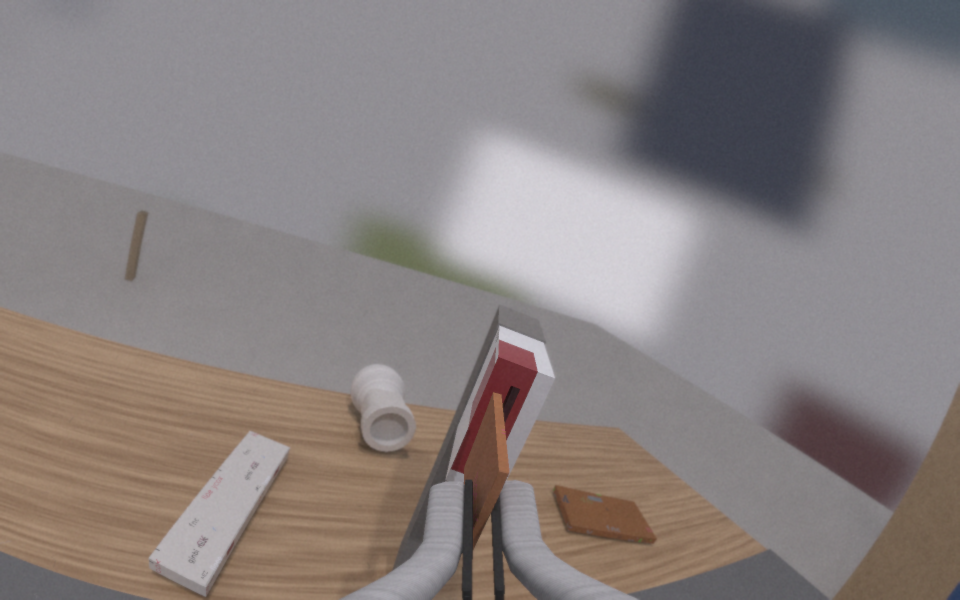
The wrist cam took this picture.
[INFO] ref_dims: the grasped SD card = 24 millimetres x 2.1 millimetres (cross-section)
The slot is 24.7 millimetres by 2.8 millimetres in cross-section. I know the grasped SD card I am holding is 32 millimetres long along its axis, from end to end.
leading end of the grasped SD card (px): (482,432)
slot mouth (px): (498,425)
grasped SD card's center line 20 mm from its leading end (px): (483,480)
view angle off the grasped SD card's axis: 32 degrees
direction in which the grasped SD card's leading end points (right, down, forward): [-0.01, -0.27, 0.96]
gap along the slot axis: 10 mm
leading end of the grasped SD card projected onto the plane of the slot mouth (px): (483,416)
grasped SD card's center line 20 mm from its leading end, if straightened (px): (477,472)
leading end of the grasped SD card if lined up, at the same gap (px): (498,441)
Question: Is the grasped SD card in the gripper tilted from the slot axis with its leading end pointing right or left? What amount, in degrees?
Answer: left, 4 degrees
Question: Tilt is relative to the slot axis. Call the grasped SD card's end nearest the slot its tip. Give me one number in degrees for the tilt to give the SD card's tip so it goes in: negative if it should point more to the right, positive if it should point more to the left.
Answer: -4°
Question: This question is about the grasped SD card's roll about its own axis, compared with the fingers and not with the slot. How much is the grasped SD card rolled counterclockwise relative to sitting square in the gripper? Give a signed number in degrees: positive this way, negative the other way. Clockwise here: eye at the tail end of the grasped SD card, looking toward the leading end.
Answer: -19
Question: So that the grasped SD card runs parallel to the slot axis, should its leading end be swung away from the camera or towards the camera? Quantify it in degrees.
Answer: away, 6 degrees
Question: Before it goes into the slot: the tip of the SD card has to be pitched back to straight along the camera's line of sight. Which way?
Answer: Away from the lens
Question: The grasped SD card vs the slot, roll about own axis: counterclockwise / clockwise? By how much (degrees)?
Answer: counterclockwise, 3 degrees
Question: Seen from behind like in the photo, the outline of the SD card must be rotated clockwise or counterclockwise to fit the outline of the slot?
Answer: clockwise
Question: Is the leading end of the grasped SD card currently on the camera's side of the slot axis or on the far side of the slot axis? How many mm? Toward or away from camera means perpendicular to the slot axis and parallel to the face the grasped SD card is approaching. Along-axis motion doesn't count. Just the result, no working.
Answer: camera's side, 2 mm
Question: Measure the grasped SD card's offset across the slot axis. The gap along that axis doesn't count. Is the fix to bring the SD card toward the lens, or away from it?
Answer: Away from the lens, 2 mm.
